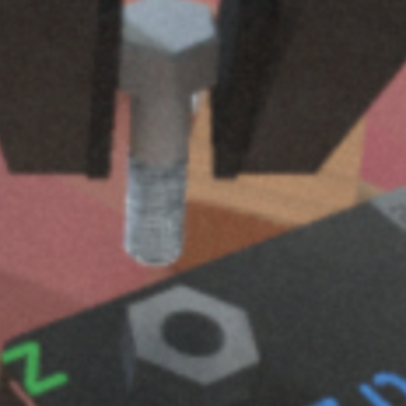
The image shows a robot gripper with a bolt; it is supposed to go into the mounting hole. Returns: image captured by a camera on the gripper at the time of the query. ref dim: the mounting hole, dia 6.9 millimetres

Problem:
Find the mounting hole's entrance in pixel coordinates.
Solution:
[192, 333]

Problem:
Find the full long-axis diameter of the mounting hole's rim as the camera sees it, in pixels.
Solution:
68 px

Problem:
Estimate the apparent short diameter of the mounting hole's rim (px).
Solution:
45 px

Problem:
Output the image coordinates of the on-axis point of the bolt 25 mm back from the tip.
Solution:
[164, 46]

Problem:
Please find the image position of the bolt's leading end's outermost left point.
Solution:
[125, 241]

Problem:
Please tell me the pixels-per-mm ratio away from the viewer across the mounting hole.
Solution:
6.6

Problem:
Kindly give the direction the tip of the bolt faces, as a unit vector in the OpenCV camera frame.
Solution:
[0.00, 0.79, 0.61]

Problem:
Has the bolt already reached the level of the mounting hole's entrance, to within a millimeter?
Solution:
no

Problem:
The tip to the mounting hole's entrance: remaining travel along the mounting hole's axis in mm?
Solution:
7 mm

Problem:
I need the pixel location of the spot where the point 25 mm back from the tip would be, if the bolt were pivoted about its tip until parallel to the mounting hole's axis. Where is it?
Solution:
[202, 40]

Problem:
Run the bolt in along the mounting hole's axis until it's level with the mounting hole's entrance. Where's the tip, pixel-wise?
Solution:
[141, 298]

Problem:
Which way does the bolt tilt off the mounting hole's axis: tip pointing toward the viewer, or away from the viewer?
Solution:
away

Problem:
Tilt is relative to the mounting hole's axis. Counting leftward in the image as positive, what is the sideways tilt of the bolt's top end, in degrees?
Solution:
7°

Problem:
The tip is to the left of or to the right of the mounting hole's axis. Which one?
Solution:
left

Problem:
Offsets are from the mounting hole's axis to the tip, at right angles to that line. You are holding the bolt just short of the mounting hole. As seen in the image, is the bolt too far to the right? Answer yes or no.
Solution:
No

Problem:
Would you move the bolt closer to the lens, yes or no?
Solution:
Yes

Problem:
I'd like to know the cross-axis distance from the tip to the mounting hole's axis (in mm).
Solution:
7 mm
